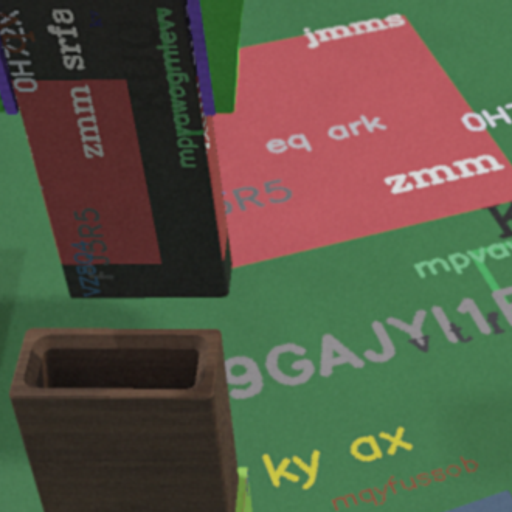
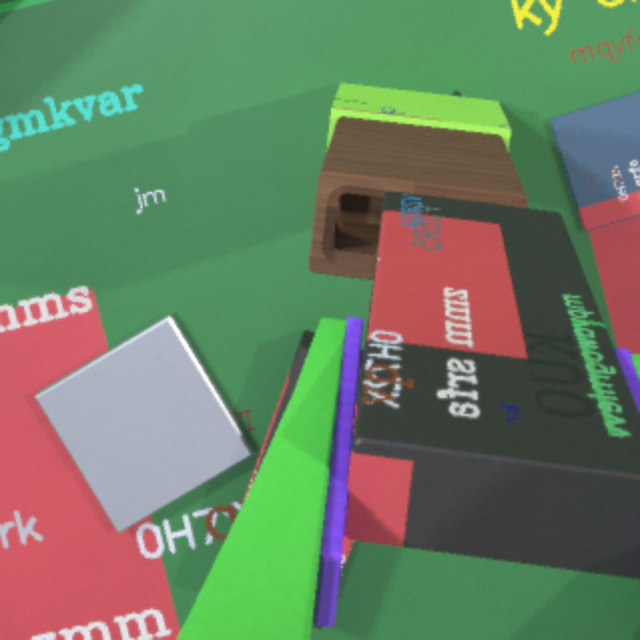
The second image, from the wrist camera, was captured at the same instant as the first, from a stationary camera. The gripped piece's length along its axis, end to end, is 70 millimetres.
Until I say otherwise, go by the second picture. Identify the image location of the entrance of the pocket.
(418, 234)

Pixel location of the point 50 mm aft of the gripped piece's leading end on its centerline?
(490, 395)

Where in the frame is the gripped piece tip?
(469, 230)

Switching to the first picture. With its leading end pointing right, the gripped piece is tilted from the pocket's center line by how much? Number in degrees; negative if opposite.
1

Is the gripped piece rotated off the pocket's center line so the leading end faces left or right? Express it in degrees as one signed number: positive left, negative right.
-1

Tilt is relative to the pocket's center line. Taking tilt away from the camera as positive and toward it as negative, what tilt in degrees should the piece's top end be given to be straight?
+2°

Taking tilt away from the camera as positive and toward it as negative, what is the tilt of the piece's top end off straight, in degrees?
-2°

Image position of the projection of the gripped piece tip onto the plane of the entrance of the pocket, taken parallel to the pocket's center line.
(161, 336)

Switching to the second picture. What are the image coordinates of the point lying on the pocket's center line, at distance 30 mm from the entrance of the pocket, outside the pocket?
(420, 303)

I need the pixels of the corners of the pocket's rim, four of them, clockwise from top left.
(338, 195), (504, 215), (497, 273), (331, 254)

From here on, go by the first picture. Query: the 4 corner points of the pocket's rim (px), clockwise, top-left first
(43, 341), (199, 341), (193, 382), (32, 381)

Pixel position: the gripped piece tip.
(152, 280)

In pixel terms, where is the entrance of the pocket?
(117, 361)

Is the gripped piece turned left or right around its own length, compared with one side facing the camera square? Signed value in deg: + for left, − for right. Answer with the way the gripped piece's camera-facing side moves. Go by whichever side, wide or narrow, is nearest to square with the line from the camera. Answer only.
15

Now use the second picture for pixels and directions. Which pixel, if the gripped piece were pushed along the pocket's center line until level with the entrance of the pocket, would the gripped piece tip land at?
(464, 202)

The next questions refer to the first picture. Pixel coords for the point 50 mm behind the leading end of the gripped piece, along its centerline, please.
(108, 63)

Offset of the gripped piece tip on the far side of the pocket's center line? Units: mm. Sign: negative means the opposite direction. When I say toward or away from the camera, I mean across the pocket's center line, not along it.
5

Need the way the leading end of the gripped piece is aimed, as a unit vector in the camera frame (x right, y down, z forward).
[0.03, 0.67, 0.75]

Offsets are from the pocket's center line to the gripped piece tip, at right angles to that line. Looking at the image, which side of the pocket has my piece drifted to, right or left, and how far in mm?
Right, 10 mm

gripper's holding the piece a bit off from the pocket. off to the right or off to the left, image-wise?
to the right
